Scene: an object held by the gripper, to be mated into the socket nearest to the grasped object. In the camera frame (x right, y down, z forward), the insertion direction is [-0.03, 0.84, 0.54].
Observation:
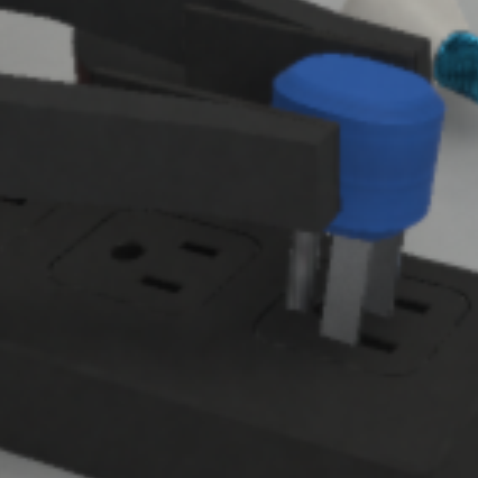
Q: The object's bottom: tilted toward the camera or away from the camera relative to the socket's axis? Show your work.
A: If it were straight, the object would be seen about 56° from end-on
It's seen about 64° from end-on
Its rear end leans 64 - 56 = 8° away from the camera, so its bottom points toward the camera
Answer: Toward
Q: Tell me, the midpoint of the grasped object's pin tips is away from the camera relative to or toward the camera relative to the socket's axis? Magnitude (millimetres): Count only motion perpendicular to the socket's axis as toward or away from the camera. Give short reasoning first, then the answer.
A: Bottom at [328, 317], socket at [363, 315]
Gap along the axis ≈ 3.0 mm
Pushed straight in, it lands at [329, 332]
Its miss has a component of 16.4 px toward the camera
Scale that way ≈ 3.36 px/mm
Offset = 16.4 / 3.36 = 4.9 mm
Answer: 4.9 mm toward
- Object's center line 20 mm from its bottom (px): [344, 206]
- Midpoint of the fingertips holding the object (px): [377, 132]
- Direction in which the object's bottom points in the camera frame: [-0.16, 0.90, 0.41]
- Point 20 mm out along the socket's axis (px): [362, 213]
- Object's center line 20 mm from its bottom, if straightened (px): [326, 213]
